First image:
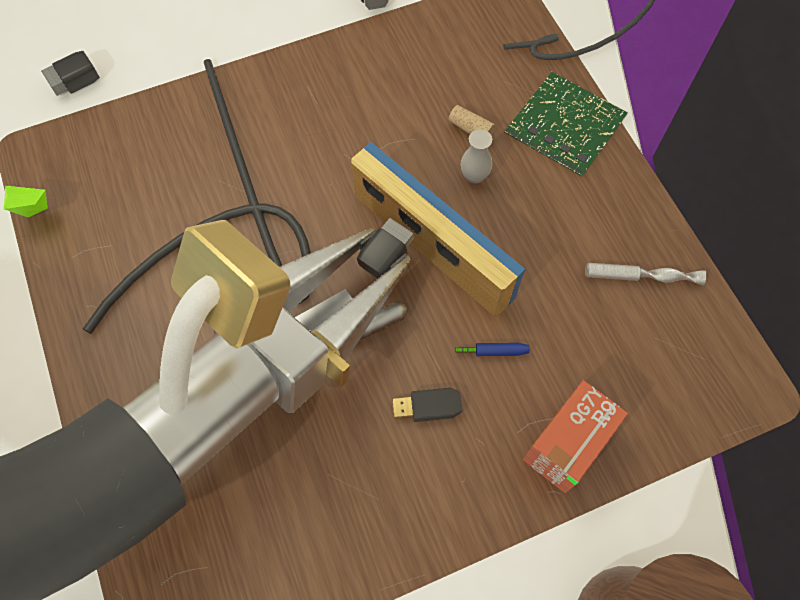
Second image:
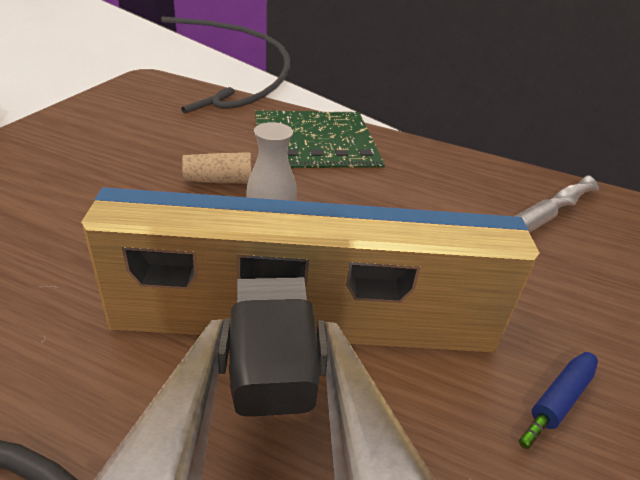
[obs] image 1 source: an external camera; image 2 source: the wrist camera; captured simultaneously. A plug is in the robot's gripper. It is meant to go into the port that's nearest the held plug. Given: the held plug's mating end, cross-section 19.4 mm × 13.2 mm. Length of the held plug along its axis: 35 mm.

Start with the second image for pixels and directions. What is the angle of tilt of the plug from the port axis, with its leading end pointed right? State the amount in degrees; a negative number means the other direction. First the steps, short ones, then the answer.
Leading end at (270, 292)
30 mm back along its center line: (275, 381)
If it were straight, that would be at (260, 374)
The difference has a component of 15.3 px right
At about 3.91 px/mm, that's 15.3 / 3.91 = 3.9 mm
Its tail end leans asin(3.9 / 30) = 7° that way, so its leading end points left
Answer: -7
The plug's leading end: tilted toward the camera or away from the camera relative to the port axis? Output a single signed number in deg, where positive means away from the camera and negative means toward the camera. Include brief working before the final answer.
Leading end at (270, 292)
30 mm back along its center line: (275, 381)
If it were straight, that would be at (260, 374)
The difference has a component of 6.6 px away from the camera
At about 2.43 px/mm, that's 6.6 / 2.43 = 2.7 mm
Its tail end leans asin(2.7 / 30) = 5° that way, so its leading end points toward the camera
Answer: -5
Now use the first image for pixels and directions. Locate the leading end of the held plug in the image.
(402, 229)
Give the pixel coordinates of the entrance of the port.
(409, 222)
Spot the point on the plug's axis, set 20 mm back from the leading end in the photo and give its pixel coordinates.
(384, 252)
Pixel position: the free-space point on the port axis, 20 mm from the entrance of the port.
(388, 241)
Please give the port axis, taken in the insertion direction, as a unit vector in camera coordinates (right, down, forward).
[0.70, -0.66, 0.28]
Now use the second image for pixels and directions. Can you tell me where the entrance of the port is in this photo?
(272, 276)
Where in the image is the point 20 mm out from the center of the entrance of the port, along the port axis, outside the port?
(266, 324)
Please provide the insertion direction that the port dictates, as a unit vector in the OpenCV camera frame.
[0.01, -0.61, 0.79]
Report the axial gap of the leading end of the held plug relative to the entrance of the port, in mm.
7.3 mm
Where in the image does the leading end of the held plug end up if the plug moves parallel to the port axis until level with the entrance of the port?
(272, 276)
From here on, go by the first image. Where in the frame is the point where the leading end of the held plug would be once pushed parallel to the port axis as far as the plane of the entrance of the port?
(409, 222)
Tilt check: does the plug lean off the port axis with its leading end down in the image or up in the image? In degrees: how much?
Up, 9°
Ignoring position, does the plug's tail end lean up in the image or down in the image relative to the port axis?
Down
